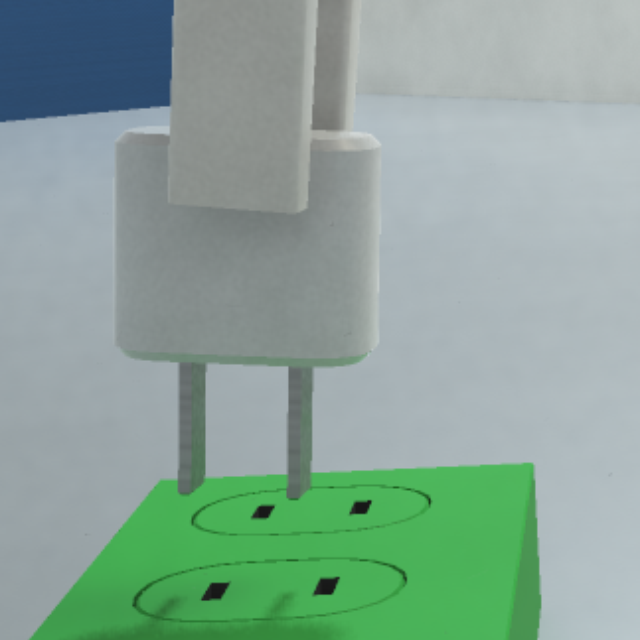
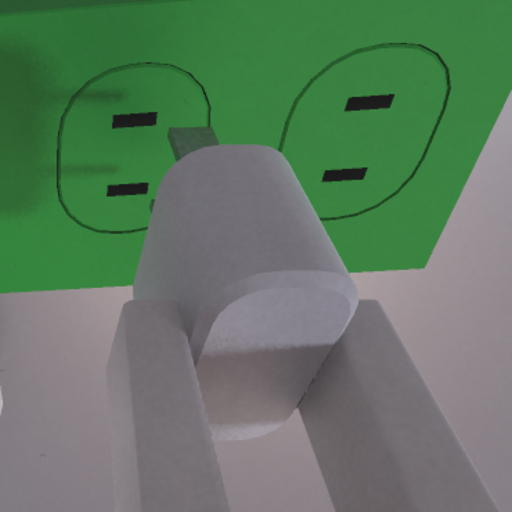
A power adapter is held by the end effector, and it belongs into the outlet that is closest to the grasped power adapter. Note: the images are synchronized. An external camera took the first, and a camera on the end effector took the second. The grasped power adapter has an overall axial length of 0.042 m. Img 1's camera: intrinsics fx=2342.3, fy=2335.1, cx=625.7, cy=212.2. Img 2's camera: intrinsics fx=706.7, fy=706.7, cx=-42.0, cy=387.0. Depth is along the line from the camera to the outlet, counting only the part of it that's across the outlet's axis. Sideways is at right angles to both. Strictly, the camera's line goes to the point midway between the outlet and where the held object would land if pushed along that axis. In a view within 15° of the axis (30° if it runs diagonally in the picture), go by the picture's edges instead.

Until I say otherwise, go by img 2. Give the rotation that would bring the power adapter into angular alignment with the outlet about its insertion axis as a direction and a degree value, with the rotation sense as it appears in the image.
anticlockwise 4.8 deg
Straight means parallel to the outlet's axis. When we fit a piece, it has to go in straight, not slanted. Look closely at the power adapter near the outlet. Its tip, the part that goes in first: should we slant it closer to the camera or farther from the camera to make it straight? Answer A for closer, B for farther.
B
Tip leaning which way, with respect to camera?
Toward the camera.
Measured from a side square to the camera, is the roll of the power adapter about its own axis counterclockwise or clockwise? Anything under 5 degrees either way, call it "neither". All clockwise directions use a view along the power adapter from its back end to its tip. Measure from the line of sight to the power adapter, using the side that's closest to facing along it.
Clockwise
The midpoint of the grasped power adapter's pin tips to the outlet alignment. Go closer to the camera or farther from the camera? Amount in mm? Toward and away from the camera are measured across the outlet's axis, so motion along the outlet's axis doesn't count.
0.8 mm farther
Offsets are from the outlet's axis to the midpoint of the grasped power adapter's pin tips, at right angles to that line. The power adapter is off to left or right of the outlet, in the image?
Right
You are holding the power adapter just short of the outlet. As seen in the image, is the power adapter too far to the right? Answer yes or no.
Yes
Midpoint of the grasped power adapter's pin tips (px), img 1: (245, 492)
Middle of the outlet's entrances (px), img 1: (271, 588)
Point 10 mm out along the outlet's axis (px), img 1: (265, 503)
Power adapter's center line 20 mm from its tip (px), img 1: (247, 323)
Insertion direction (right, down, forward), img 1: [0.05, 0.99, 0.12]
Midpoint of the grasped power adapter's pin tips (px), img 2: (178, 167)
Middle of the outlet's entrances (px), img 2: (130, 156)
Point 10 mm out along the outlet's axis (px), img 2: (140, 187)
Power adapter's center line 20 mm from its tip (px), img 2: (209, 251)
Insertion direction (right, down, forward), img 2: [0.01, -0.73, 0.69]
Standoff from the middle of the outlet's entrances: 10.1 mm
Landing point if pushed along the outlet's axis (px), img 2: (166, 136)
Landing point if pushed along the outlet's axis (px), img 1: (250, 576)
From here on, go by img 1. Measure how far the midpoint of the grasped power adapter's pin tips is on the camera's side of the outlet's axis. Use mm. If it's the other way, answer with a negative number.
-5.9
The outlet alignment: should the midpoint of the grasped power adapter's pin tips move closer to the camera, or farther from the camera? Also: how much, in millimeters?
5.9 mm closer
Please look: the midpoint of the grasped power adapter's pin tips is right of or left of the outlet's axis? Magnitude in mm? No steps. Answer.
2.2 mm left
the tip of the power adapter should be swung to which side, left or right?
right
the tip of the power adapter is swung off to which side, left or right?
left
